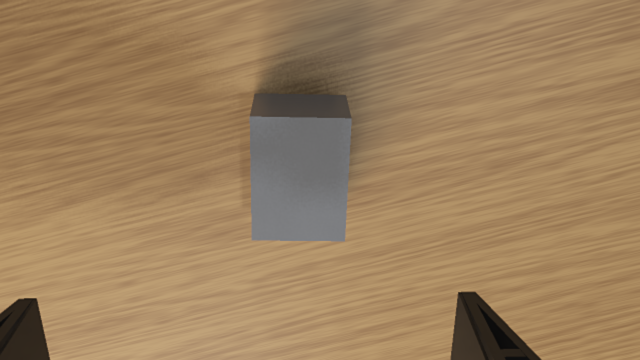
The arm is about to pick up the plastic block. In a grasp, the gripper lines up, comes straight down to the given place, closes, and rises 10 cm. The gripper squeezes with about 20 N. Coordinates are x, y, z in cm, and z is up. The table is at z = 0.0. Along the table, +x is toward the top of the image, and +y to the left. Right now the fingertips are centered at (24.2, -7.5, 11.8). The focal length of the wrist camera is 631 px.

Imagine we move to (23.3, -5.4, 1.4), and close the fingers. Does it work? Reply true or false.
false

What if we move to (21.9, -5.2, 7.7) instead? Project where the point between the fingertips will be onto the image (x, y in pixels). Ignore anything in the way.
(180, 306)

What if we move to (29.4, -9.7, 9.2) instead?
(359, 43)

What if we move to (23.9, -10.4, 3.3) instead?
(360, 173)

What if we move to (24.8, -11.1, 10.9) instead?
(425, 279)

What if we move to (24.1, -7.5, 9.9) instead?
(257, 282)

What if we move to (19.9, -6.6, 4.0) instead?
(247, 290)
